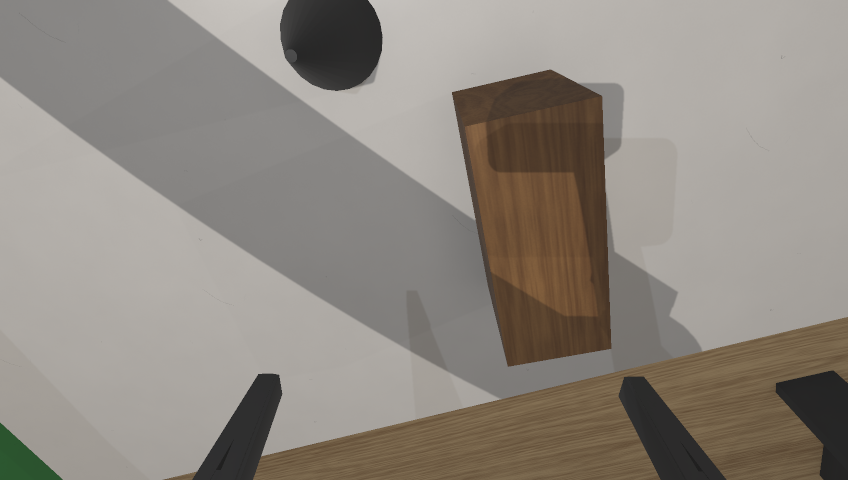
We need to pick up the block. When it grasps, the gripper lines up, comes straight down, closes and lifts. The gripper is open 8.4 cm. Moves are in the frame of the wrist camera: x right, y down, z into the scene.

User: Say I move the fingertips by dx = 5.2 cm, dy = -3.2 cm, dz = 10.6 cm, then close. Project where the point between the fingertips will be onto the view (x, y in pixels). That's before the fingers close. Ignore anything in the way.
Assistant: [546, 247]

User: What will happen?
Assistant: It's held firmly, and lifts cleanly.

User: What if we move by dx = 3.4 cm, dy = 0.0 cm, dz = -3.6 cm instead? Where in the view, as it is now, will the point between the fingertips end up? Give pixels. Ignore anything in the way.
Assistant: [670, 455]

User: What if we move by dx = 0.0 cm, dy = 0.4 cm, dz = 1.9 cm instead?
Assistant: [448, 378]
